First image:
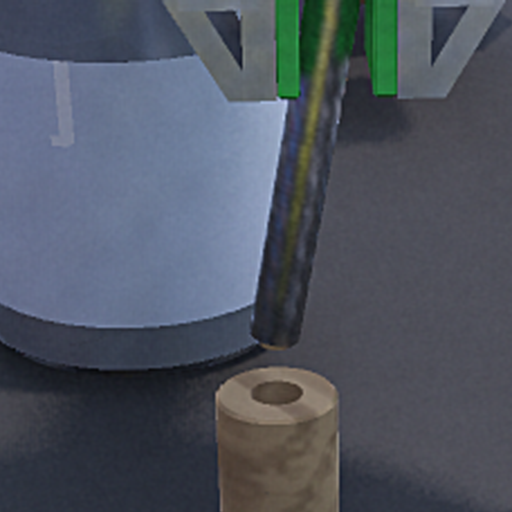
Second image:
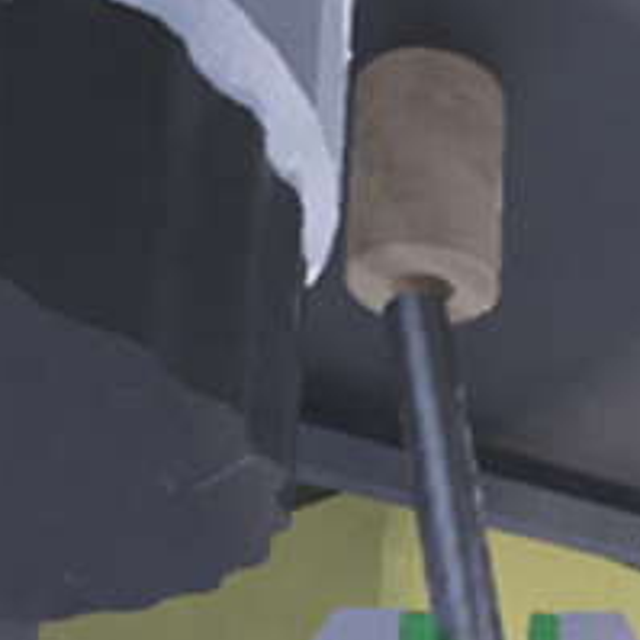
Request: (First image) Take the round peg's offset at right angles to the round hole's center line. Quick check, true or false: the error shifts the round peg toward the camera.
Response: False

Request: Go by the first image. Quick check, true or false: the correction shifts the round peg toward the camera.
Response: True

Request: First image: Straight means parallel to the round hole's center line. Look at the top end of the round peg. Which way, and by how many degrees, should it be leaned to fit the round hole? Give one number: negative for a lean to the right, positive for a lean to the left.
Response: +11°

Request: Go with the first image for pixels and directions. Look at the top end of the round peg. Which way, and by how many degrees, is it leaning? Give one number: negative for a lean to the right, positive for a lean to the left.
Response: -11°
